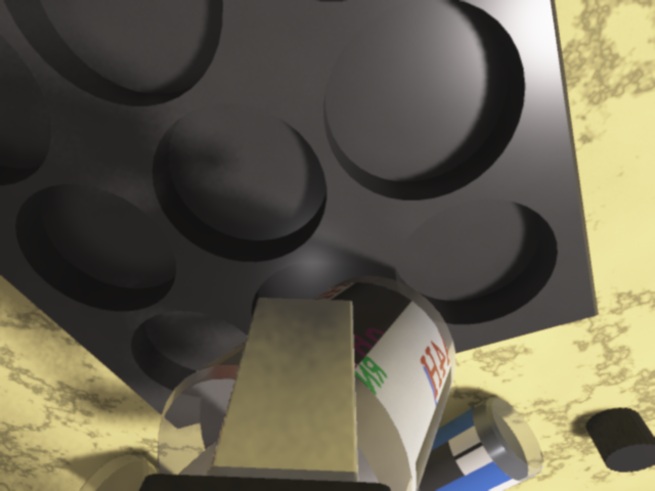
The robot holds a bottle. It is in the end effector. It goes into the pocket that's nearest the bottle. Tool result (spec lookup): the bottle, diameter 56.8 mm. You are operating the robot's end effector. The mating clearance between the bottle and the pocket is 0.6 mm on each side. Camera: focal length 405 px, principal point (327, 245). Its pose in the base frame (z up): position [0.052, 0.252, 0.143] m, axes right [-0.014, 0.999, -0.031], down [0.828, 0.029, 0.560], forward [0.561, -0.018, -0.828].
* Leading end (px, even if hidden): (378, 348)
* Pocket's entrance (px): (321, 317)
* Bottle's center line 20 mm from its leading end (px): (358, 372)
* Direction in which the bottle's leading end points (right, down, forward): [0.43, -0.17, 0.89]
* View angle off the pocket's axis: 44°
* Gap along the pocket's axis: 16.6 mm
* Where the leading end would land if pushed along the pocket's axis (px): (375, 317)
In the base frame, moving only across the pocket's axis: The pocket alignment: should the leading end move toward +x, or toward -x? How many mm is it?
+x, 1.5 mm
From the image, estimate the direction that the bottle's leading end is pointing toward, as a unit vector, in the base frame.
[0.35, 0.41, -0.84]
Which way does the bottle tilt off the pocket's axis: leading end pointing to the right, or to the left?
Right
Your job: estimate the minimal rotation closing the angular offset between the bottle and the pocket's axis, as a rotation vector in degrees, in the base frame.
[-25, 21, 0]
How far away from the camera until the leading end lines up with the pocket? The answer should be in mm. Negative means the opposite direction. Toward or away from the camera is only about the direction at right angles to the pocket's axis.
+0.3
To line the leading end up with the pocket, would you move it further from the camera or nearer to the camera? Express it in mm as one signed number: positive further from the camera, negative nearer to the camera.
+0.3
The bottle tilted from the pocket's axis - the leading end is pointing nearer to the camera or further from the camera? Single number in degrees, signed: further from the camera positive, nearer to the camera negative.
+24
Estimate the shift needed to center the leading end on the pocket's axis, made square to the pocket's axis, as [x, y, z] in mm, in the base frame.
[1.5, -21.8, 0.0]
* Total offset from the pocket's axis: 21.8 mm
